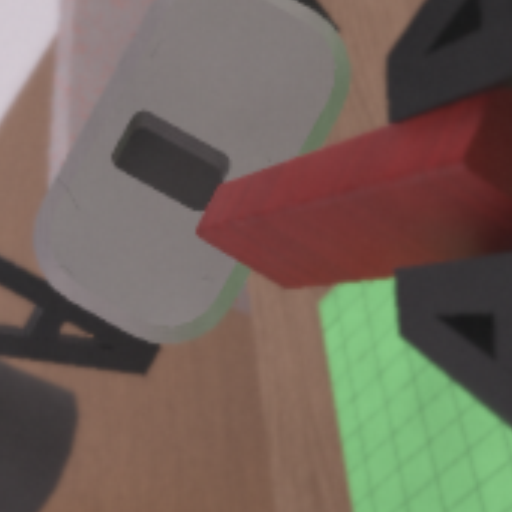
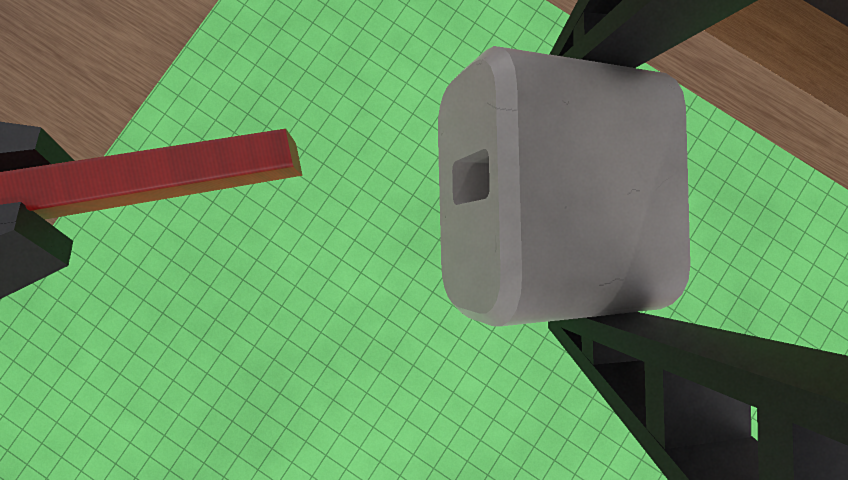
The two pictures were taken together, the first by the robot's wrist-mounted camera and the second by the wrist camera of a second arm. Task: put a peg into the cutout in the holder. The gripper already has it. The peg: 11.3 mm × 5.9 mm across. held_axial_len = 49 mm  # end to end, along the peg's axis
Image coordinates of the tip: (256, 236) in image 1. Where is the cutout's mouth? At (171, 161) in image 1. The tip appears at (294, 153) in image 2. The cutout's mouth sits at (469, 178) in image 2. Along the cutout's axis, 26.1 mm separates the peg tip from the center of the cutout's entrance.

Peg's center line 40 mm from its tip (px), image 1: (477, 187)
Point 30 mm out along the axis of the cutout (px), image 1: (181, 130)
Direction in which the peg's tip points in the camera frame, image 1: [-0.23, 0.01, 0.97]
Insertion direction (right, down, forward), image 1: [0.04, -0.04, 1.00]
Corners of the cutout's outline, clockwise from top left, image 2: (451, 162), (488, 146), (489, 197), (453, 205)
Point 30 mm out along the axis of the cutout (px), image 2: (271, 172)
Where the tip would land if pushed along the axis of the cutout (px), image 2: (441, 160)
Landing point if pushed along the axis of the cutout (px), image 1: (233, 245)
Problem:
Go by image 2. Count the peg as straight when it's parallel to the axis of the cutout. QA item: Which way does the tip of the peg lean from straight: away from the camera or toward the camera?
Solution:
The tip leans 11° toward the camera.
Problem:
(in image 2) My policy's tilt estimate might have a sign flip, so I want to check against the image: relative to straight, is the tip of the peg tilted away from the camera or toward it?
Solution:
The tip is tilted toward the camera.
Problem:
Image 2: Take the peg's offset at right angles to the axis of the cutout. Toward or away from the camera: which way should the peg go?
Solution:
Toward the camera
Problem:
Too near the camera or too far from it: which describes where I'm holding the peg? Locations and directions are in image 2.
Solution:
Too far from it.
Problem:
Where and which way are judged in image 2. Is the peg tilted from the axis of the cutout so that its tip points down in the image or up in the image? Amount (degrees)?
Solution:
Up, 12°
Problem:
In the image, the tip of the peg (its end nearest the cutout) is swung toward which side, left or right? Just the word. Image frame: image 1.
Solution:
left
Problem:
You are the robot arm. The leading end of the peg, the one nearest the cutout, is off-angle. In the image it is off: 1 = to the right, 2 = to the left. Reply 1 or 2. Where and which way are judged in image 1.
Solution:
2
